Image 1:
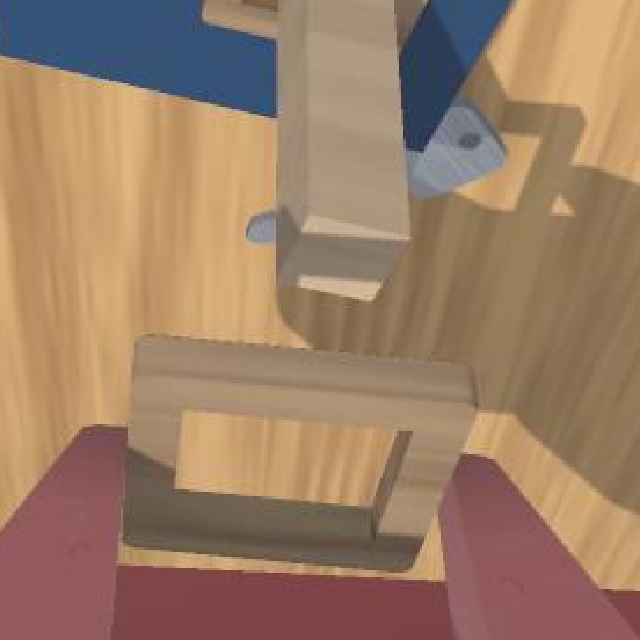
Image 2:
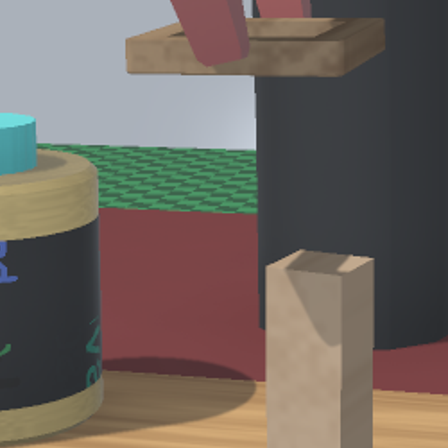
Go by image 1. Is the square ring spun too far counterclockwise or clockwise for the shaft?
Counterclockwise
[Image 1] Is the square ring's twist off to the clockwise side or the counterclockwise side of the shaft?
counterclockwise
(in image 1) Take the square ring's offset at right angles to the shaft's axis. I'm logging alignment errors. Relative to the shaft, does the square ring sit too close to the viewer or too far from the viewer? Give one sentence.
It sits too close to the viewer.
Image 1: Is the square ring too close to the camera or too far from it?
Too close
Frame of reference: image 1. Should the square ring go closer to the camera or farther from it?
Farther
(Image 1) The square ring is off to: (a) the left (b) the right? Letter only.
a
